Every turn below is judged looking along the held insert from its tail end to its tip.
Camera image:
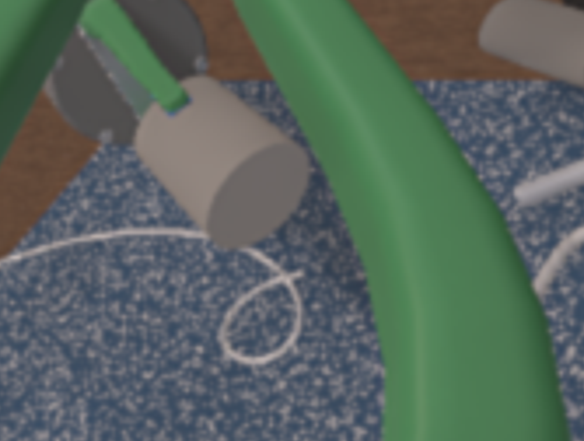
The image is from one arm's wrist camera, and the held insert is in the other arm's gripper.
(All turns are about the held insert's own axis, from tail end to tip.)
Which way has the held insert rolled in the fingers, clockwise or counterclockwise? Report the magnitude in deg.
Clockwise, 6 degrees
